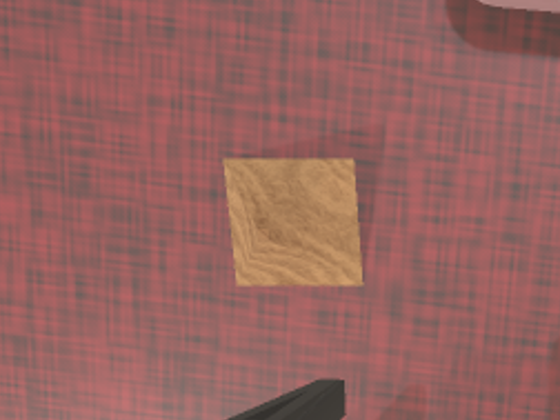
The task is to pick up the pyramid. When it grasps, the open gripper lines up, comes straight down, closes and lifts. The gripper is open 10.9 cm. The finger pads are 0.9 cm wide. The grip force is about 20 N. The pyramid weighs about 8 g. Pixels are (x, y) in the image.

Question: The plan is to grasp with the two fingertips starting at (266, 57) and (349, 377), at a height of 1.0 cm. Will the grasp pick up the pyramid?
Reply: No.
